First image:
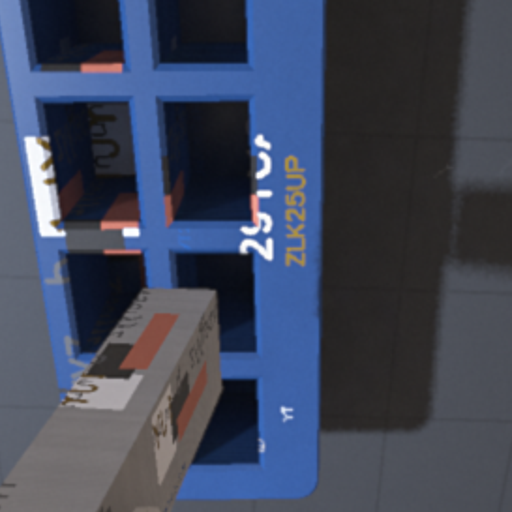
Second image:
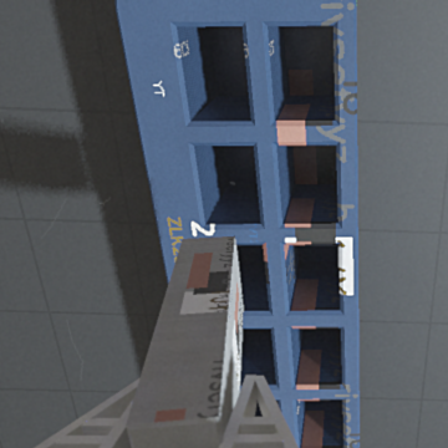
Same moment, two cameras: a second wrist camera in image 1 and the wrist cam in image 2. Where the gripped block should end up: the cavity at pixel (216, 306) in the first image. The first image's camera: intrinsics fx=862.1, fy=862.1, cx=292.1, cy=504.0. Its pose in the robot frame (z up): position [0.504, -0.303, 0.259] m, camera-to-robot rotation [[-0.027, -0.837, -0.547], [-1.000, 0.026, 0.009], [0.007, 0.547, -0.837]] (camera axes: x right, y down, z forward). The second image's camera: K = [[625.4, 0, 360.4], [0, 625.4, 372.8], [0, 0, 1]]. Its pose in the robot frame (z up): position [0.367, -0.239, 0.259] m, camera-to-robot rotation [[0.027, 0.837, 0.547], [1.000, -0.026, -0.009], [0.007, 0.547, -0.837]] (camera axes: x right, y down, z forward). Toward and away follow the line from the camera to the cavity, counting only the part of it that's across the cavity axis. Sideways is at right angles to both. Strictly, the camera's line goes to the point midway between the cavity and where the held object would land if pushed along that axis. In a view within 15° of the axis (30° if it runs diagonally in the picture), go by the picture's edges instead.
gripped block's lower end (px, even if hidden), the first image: (185, 338)
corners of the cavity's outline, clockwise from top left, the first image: (174, 254), (253, 253), (256, 354), (182, 355)
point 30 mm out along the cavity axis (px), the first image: (207, 354)
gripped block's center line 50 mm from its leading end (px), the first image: (109, 475)
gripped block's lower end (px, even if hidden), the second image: (214, 273)
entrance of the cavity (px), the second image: (228, 187)
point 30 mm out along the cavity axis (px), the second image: (210, 218)
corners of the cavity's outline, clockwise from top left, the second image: (193, 146), (253, 146), (260, 225), (204, 225)
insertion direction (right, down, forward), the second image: [-0.01, -0.55, 0.84]
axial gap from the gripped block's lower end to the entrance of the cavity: 46 mm
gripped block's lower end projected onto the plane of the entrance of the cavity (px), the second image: (239, 217)
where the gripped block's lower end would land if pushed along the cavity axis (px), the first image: (203, 265)
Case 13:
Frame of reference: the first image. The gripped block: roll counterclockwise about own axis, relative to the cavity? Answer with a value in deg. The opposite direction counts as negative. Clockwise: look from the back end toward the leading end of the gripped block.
0
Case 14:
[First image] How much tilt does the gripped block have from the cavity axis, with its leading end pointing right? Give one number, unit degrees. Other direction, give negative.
7
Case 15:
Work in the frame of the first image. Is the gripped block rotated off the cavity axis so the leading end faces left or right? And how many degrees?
right, 7 degrees
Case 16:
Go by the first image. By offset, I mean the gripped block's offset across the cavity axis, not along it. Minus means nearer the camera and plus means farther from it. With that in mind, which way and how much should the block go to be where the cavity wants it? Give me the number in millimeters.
+9 mm
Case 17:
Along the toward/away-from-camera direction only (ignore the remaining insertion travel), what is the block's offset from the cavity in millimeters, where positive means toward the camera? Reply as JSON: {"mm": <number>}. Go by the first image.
{"mm": 9}
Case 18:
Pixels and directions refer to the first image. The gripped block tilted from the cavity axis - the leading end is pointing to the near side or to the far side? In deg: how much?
near side, 4 degrees
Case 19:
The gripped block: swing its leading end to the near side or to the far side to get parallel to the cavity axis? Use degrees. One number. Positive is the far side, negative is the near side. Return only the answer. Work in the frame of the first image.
4
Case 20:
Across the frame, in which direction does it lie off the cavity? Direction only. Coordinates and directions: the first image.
left
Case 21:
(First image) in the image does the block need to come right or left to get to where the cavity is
right
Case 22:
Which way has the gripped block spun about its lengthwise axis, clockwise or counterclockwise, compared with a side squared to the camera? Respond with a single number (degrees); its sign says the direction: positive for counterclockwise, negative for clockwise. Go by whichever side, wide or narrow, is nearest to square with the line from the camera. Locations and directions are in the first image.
30
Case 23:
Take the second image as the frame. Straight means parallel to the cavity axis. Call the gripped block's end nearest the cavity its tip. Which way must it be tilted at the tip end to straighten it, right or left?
right
